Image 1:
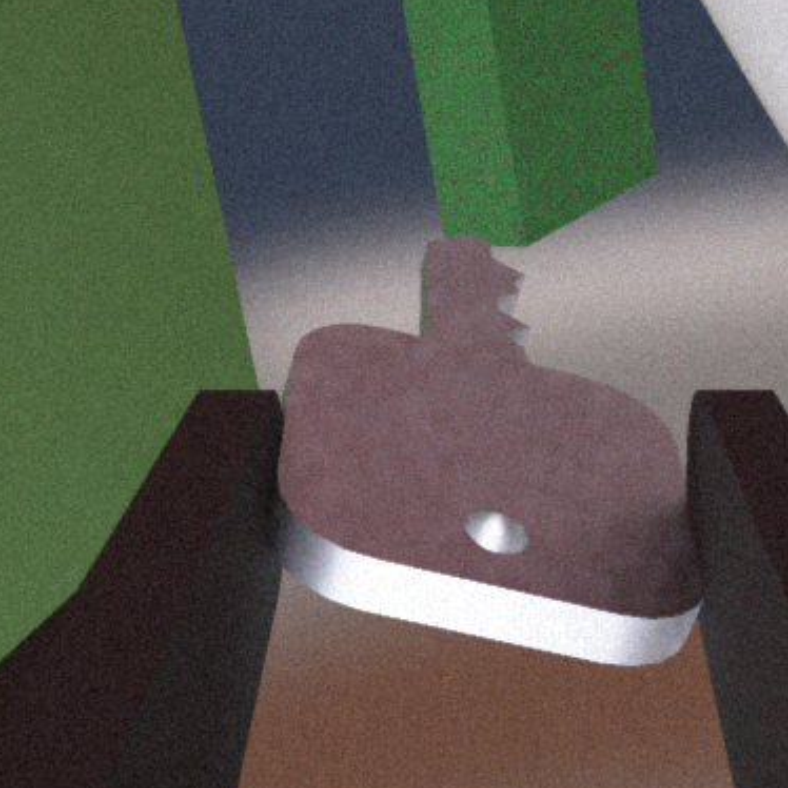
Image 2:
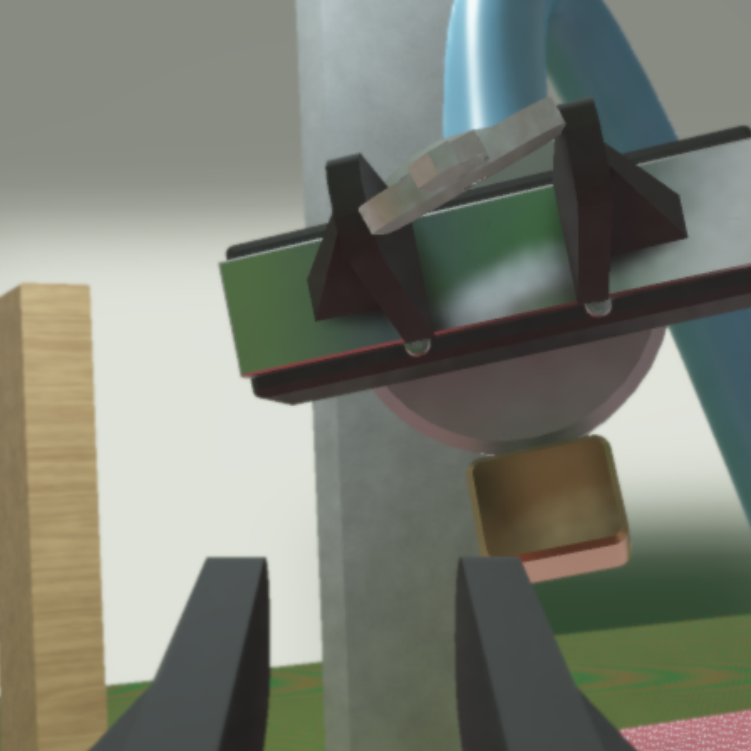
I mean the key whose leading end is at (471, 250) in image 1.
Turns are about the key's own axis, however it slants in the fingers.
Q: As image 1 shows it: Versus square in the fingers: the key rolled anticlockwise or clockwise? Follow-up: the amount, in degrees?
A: 16.7° clockwise
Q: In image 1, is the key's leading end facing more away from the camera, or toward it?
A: away
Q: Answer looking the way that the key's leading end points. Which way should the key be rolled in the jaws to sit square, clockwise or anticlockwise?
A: anticlockwise
